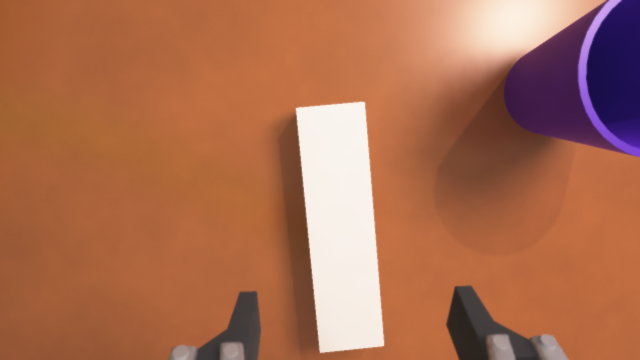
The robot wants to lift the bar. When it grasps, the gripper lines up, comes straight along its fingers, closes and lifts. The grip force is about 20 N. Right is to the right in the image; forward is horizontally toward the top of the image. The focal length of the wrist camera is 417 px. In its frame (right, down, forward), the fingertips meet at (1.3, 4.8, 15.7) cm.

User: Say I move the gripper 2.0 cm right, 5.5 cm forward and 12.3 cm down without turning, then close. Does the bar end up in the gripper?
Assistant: No.

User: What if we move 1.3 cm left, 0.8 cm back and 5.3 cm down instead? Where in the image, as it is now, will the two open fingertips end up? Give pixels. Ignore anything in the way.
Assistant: (246, 282) and (389, 278)

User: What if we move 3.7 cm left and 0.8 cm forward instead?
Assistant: (157, 290) and (352, 285)

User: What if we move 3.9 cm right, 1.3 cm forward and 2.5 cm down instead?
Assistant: (355, 256) and (519, 252)
